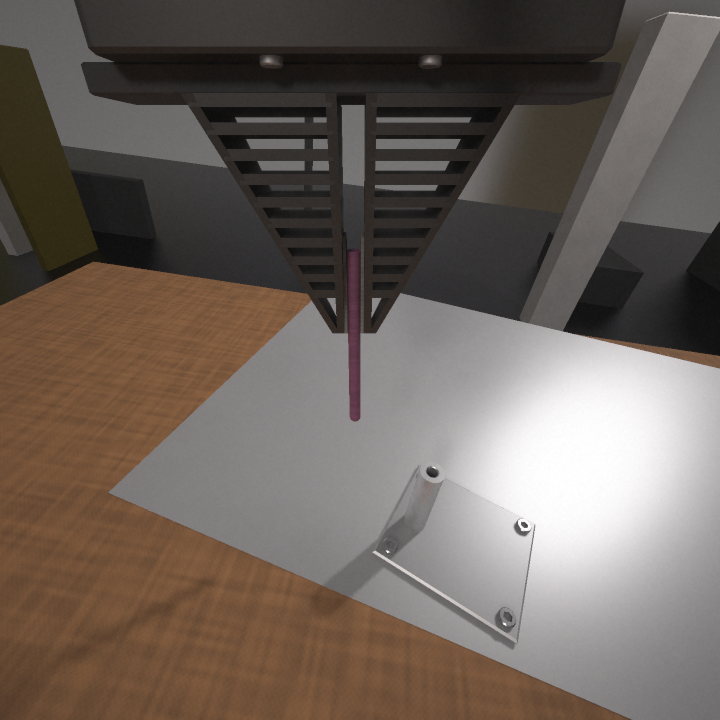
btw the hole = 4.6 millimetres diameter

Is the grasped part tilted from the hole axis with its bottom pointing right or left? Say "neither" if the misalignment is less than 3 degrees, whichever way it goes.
Right
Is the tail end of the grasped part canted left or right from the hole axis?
Left
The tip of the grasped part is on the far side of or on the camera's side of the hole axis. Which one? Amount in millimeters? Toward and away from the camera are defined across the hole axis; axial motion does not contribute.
Far side, 5.6 mm
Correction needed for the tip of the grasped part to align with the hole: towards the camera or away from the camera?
Towards
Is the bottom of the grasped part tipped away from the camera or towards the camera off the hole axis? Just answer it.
Towards
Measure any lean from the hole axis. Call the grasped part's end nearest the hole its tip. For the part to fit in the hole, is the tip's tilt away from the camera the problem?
No
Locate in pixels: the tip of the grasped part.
(355, 420)
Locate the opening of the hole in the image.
(432, 471)
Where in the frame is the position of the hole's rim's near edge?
(431, 476)
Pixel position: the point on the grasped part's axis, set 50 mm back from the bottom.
(354, 303)
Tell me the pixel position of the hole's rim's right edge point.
(438, 473)
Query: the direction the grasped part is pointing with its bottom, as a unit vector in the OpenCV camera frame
[0.00, 0.86, 0.51]
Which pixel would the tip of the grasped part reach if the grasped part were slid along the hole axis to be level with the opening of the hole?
(352, 438)
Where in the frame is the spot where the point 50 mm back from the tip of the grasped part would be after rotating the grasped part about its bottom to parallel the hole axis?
(369, 311)
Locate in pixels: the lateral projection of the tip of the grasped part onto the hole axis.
(439, 453)
